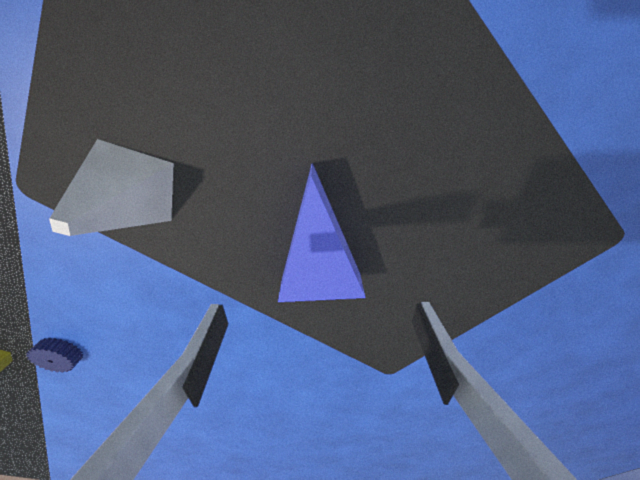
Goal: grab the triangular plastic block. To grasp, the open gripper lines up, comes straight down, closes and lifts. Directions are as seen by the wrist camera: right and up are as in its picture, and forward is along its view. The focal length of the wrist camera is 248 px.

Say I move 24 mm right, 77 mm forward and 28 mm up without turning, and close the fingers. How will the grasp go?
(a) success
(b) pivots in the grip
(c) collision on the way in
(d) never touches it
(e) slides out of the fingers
c

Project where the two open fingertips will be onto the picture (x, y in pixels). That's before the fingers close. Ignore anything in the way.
(291, 251) and (407, 250)

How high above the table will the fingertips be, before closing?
7 mm
